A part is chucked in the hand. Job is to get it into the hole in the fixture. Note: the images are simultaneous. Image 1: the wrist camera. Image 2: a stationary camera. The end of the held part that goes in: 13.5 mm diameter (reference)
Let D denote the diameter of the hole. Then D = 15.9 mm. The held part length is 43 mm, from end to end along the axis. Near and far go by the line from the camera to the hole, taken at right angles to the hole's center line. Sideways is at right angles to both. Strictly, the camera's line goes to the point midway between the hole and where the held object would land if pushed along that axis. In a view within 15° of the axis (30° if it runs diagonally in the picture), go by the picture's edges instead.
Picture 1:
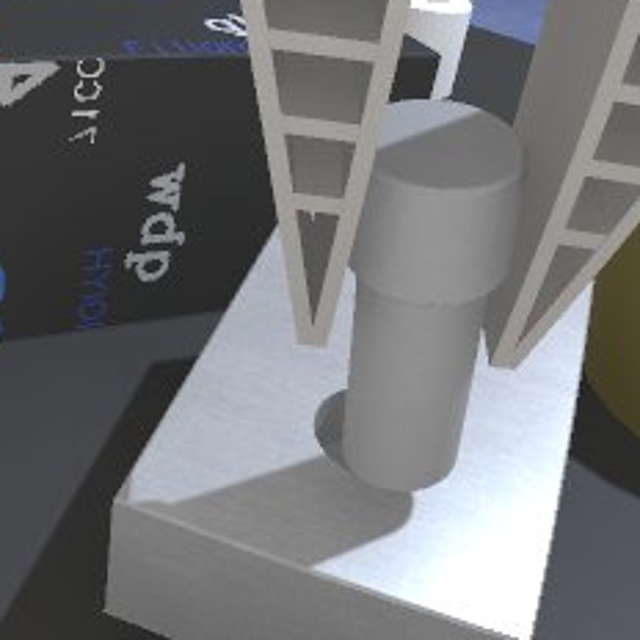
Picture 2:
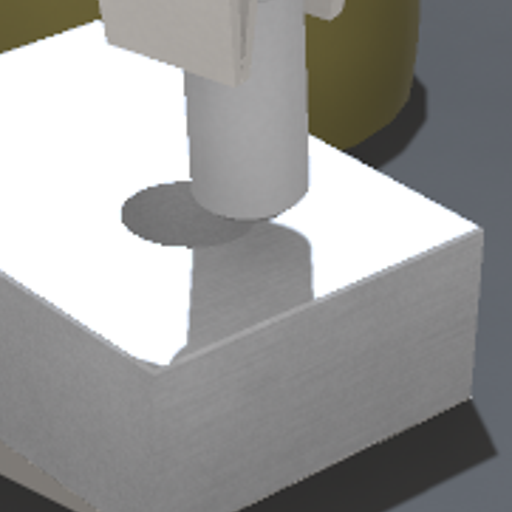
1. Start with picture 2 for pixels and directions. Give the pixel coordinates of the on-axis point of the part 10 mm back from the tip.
(247, 124)
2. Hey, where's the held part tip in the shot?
(251, 198)
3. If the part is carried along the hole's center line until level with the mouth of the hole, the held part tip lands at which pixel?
(250, 226)
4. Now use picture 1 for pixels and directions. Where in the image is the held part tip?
(398, 458)
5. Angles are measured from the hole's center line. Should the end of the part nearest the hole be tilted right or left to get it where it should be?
left
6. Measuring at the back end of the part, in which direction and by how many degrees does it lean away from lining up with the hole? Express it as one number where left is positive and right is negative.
+7°
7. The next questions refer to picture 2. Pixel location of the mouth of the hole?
(188, 214)
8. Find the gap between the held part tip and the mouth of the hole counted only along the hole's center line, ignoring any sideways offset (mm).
3.6 mm
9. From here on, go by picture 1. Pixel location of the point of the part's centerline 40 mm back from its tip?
(436, 169)
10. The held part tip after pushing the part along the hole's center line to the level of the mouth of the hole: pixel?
(391, 478)
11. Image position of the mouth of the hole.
(376, 431)
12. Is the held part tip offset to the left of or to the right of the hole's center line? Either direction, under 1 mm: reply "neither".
right
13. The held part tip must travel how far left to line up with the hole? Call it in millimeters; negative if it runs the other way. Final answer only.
3.5
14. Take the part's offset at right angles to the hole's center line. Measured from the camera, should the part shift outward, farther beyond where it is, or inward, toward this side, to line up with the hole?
Outward
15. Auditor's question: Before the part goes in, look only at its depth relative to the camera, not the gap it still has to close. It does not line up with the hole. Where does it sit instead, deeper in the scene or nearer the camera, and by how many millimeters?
Nearer the camera, 6.7 mm
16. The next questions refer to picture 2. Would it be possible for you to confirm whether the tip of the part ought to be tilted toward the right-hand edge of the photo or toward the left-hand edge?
It ought to be tilted toward the left-hand edge.
